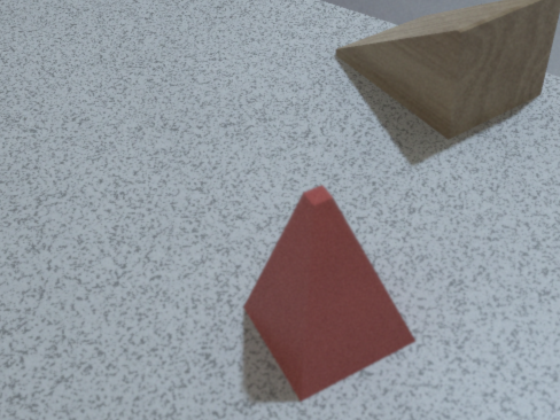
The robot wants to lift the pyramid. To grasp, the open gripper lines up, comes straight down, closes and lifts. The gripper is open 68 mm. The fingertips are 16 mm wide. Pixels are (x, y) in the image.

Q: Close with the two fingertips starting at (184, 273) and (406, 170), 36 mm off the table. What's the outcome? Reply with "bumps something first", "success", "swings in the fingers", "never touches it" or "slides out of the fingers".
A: success
